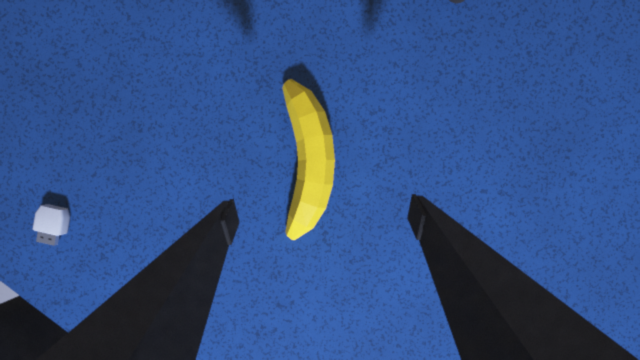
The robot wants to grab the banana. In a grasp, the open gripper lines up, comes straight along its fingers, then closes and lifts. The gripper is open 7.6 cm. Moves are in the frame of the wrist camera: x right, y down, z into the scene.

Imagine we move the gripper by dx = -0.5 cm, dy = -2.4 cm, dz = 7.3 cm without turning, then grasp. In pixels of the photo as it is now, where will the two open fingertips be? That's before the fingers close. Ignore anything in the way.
[261, 165] and [367, 162]

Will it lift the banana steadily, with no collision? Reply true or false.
true
